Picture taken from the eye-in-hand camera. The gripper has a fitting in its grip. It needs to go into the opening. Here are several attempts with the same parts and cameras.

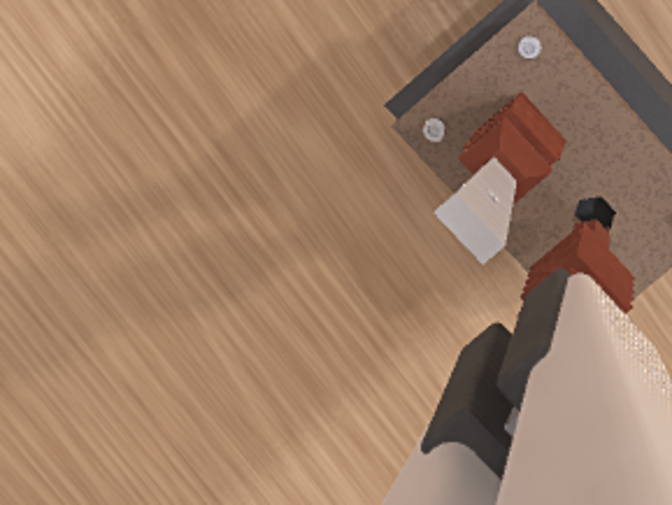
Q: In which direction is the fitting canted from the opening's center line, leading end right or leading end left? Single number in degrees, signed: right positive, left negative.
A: 0
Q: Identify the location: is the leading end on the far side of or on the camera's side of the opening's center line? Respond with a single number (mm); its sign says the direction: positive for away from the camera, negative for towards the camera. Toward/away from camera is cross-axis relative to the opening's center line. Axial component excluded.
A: 0
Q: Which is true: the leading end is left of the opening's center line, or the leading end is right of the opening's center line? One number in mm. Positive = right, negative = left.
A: 0
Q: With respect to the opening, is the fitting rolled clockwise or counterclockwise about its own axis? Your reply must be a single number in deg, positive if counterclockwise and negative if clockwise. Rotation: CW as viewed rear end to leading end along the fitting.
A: 0

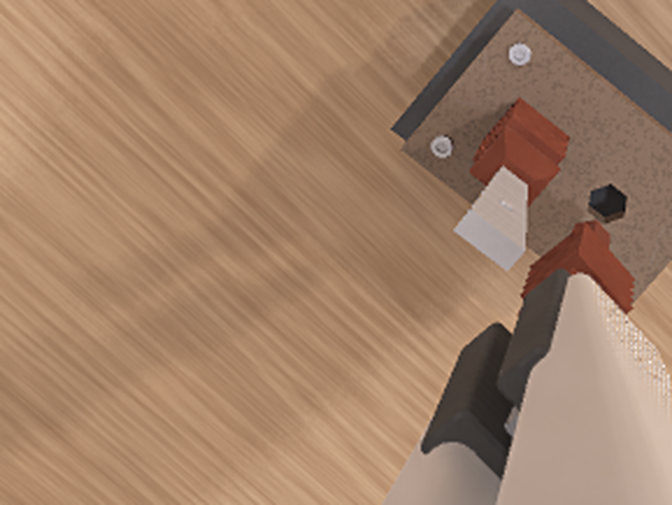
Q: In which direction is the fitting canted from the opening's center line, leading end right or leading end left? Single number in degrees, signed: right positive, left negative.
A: 2
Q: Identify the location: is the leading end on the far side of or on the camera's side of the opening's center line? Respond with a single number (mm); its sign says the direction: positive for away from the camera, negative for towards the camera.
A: -1
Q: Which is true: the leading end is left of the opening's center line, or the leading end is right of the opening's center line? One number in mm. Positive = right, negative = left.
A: -3
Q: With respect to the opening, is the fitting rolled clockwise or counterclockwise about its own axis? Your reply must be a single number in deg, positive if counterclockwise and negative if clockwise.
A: -10

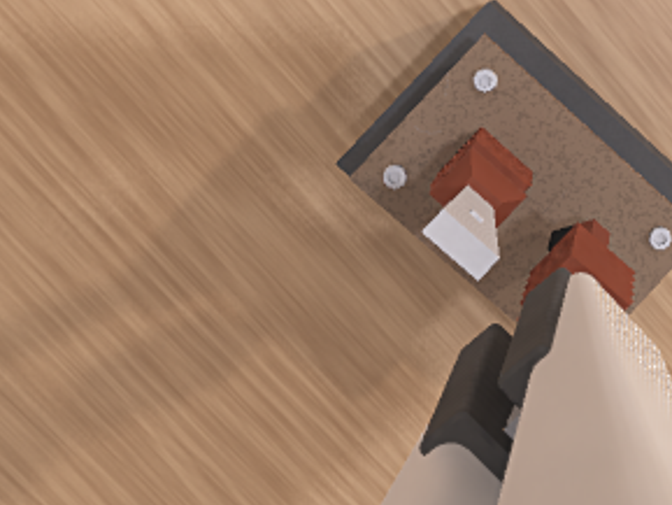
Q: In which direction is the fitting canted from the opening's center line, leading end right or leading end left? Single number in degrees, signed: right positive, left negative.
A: 6
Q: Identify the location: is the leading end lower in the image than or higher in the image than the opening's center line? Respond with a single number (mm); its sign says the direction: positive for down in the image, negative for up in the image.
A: -3
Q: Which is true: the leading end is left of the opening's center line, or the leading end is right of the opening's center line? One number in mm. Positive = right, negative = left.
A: 3
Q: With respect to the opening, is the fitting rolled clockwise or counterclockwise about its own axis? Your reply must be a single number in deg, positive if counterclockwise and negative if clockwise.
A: 1

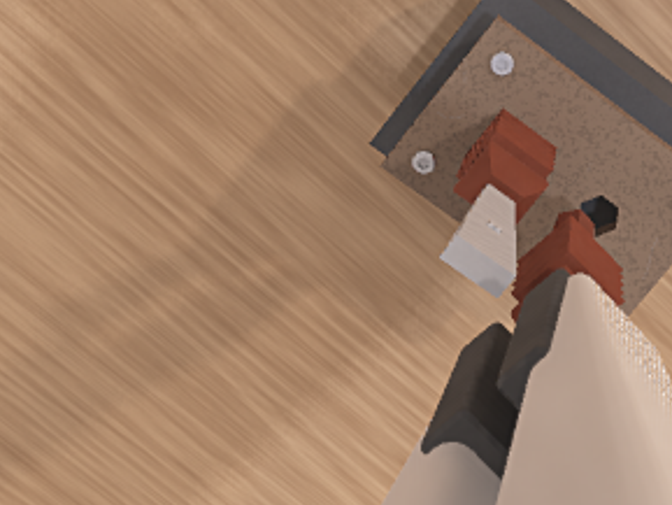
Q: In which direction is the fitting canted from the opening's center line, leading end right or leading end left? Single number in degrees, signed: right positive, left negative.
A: 0
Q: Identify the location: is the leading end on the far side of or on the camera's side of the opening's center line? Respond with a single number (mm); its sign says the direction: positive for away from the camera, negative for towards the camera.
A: -2
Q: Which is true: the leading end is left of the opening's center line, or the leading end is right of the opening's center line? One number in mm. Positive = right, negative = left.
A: -4
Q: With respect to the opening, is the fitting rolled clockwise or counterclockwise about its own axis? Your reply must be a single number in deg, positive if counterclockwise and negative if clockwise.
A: -10

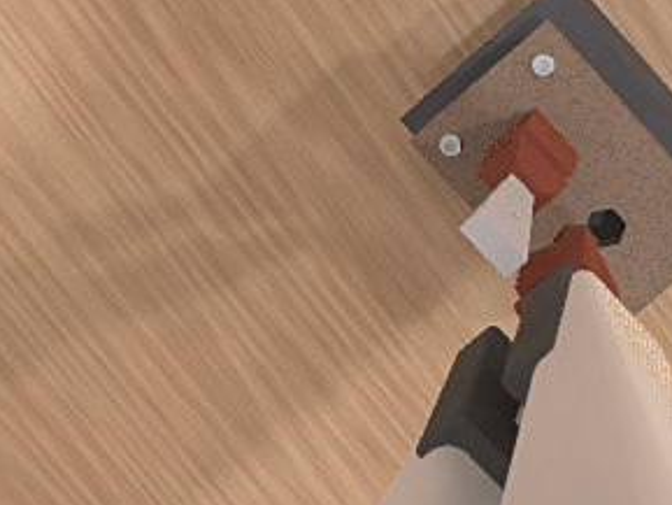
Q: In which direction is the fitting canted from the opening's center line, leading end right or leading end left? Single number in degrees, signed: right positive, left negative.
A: -2
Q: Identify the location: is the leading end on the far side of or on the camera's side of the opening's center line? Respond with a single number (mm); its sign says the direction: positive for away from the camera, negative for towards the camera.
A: -2
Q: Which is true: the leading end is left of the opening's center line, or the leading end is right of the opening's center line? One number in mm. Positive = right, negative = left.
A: -5
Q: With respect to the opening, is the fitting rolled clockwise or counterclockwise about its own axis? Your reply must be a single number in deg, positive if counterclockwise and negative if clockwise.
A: -15

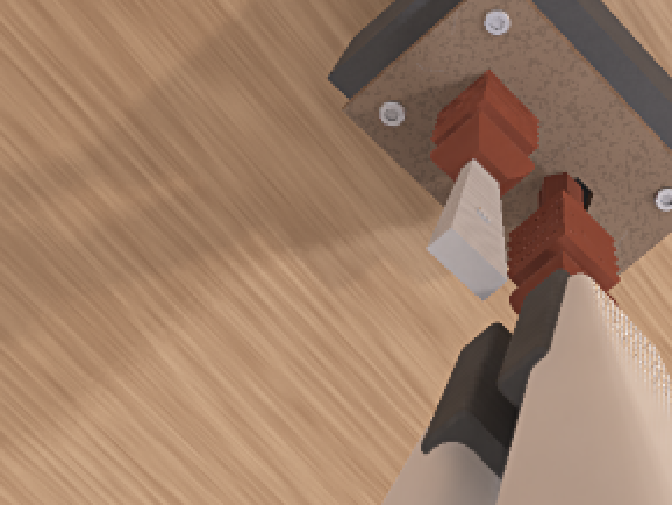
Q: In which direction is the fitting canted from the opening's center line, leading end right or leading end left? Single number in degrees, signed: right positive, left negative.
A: 0
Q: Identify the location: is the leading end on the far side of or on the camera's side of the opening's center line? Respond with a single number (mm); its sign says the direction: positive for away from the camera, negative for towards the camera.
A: -2
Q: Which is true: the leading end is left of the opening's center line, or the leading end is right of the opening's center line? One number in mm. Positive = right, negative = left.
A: -2
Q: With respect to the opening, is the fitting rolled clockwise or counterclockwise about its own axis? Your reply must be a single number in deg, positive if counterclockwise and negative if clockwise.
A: 0

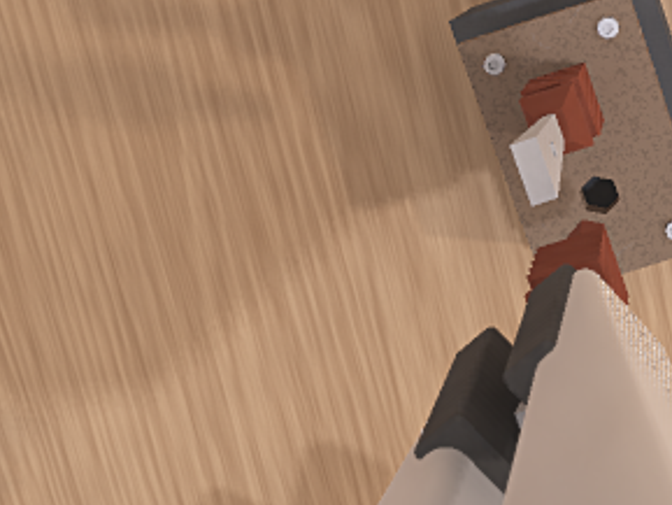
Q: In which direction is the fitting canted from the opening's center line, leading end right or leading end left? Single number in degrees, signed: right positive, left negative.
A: 0
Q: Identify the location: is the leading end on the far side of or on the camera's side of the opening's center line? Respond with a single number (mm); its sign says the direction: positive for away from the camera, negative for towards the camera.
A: 0
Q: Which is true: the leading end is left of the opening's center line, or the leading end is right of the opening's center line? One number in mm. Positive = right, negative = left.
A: 0
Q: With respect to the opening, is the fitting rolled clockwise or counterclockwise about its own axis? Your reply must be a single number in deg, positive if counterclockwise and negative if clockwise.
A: 0

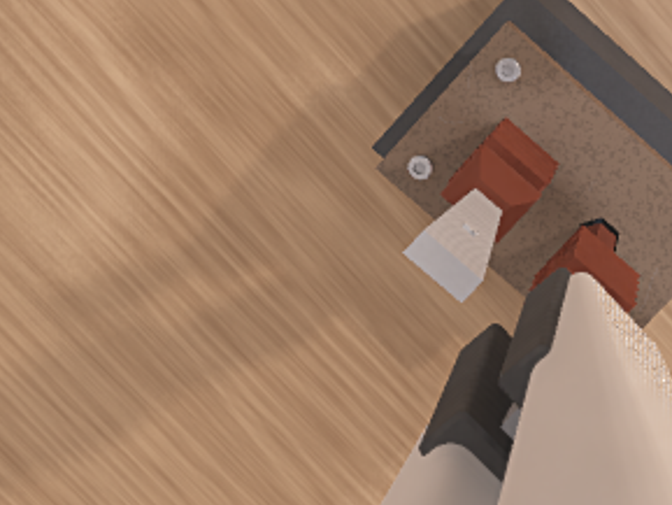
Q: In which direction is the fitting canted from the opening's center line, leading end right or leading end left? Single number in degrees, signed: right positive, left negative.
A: 0
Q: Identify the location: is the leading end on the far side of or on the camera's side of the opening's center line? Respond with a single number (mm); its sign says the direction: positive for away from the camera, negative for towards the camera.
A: 0
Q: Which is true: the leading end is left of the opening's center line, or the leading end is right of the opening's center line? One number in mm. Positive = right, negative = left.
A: 0
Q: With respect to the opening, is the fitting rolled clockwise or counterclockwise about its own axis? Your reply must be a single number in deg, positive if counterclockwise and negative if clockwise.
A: 0
